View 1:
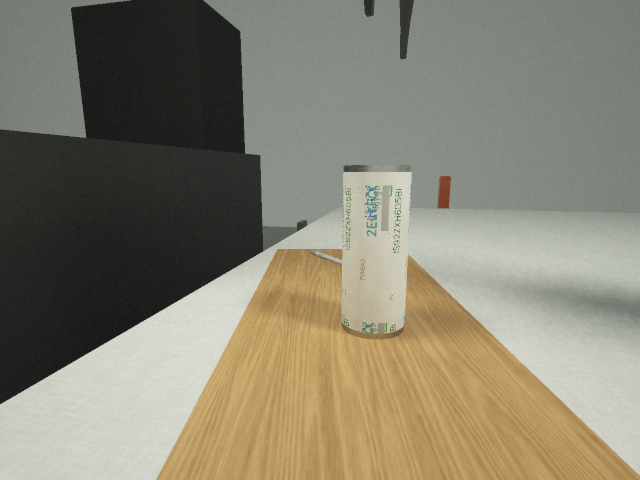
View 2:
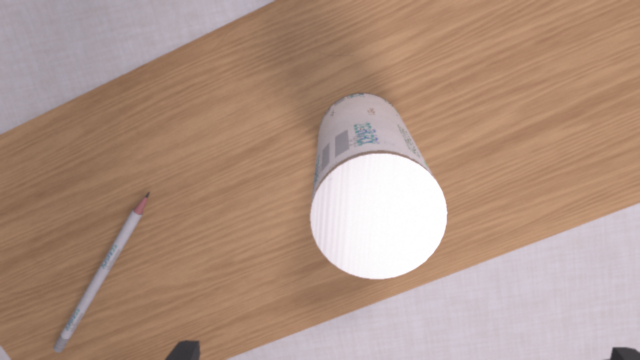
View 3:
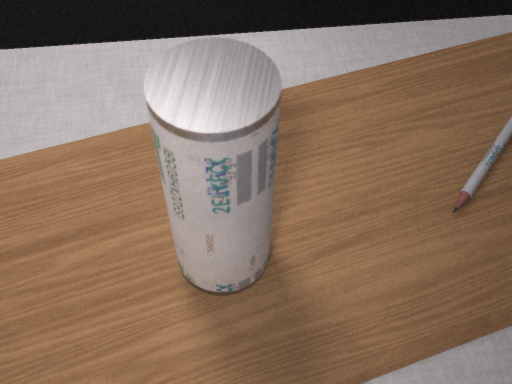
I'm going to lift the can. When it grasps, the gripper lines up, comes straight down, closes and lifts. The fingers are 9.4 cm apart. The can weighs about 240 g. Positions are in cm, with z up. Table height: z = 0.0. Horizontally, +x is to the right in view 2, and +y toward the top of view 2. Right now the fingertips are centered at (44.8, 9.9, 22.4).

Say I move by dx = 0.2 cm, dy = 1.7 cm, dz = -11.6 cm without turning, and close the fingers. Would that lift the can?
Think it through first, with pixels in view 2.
Open fingertips: (264, 143) and (486, 145)
Their height above the table: 10.8 cm
Way in: clear.
The fingers overlap it by 2.6 cm from their tips.
They meet a corner or a slope.
That's too steep for friction to hold.
Answer: No.

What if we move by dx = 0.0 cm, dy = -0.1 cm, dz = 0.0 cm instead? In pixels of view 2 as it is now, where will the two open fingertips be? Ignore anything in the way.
(200, 350) and (610, 357)

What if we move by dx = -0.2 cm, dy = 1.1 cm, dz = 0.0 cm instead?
(186, 304) and (610, 310)

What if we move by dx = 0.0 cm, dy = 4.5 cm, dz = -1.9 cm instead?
(204, 135) and (605, 138)

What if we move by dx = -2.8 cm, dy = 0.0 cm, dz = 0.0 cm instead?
(79, 345) and (486, 352)

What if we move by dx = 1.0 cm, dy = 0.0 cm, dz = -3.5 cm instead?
(262, 274) and (588, 278)
